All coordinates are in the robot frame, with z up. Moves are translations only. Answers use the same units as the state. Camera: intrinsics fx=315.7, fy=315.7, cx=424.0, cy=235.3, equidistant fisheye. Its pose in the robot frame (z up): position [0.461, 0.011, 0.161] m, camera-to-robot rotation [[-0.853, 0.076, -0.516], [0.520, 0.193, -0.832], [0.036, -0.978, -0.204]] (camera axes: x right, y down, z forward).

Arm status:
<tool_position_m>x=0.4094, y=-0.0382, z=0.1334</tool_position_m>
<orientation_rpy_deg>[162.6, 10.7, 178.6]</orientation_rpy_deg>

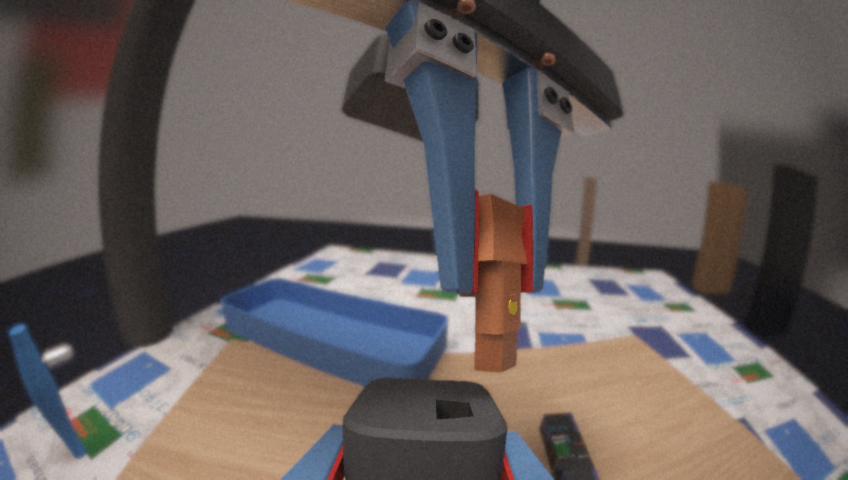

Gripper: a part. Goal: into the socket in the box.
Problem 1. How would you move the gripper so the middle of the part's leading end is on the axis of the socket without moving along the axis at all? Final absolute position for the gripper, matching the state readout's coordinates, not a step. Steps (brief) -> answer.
Now at x=0.4094, y=-0.0382, z=0.1334
Move by x=0.0130, y=0.0001, z=0.0027
x: 0.4094 + 0.0130 = 0.4224
y: -0.0382 + 0.0001 = -0.0381
z: 0.1334 + 0.0027 = 0.1361
=> x=0.4224, y=-0.0381, z=0.1361
